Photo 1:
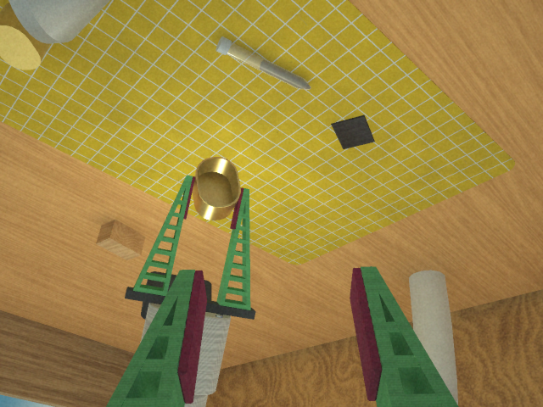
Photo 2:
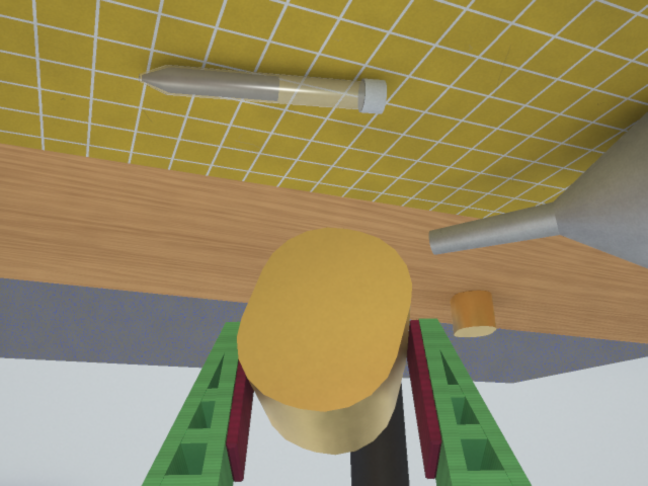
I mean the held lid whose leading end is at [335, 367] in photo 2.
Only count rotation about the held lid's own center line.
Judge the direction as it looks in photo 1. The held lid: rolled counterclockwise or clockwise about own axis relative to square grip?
Counterclockwise

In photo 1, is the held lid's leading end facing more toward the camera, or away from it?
Toward

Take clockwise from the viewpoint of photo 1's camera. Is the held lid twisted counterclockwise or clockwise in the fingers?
Counterclockwise
